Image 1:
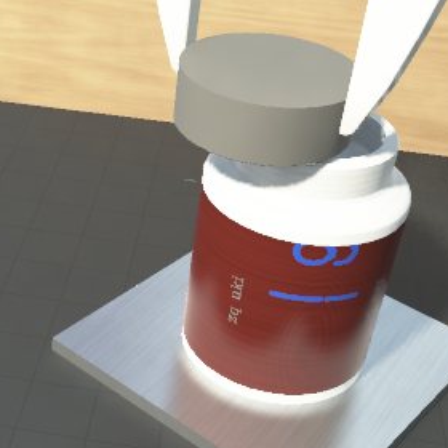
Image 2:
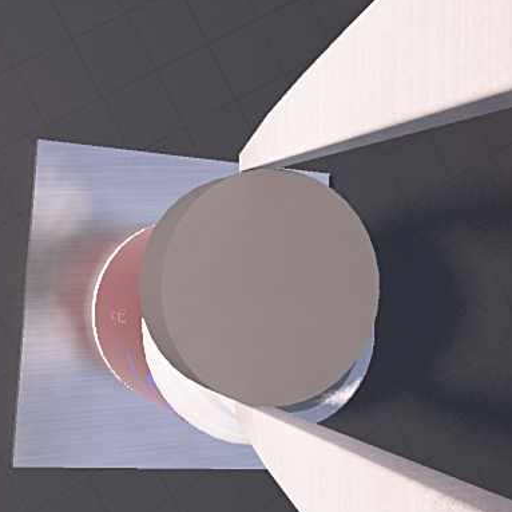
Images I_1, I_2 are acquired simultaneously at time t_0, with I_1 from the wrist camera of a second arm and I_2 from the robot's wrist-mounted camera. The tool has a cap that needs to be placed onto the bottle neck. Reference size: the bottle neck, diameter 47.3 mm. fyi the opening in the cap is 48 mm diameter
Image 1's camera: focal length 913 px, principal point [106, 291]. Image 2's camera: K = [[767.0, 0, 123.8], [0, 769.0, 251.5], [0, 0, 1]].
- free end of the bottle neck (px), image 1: [317, 126]
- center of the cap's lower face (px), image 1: [261, 123]
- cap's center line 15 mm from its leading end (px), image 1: [269, 74]
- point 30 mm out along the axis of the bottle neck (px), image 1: [338, 25]
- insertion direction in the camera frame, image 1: [-0.05, 0.80, 0.60]
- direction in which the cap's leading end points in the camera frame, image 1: [-0.05, 0.80, 0.60]
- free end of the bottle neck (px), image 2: [290, 331]
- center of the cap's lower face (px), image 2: [242, 285]
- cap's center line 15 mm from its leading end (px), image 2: [270, 286]
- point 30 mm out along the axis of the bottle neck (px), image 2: [358, 344]
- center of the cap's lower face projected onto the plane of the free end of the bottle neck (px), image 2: [239, 284]
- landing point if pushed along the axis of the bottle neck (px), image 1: [260, 128]
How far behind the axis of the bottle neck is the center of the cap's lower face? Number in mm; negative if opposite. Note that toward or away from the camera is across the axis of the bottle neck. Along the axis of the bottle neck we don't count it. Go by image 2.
-15
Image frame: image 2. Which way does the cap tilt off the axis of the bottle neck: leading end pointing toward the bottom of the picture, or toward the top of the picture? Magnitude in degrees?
0°
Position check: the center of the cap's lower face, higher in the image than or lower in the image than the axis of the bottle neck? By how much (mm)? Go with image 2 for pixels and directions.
higher, 10 mm
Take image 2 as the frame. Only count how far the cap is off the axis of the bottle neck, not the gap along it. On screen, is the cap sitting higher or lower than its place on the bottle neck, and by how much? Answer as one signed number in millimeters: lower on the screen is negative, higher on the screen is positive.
+10 mm
